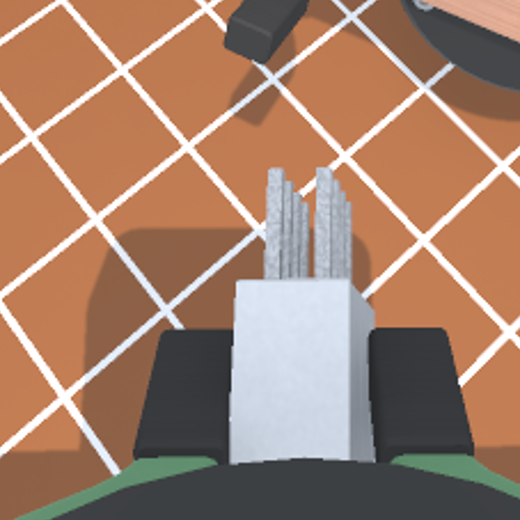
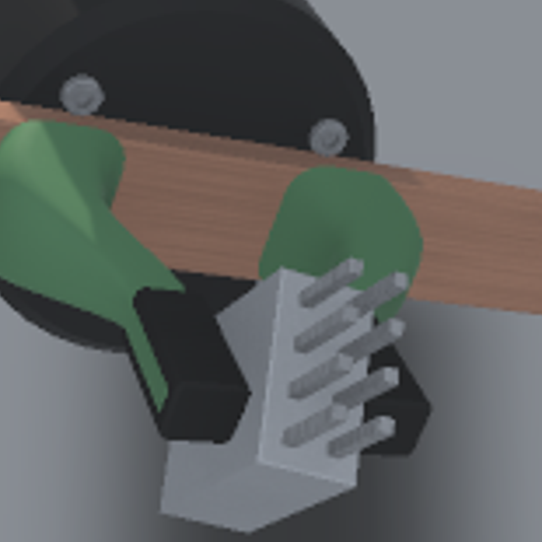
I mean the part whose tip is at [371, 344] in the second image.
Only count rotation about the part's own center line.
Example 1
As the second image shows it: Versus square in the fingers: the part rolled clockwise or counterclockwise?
clockwise

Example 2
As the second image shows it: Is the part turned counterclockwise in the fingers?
no

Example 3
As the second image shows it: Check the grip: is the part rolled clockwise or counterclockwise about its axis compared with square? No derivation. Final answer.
clockwise
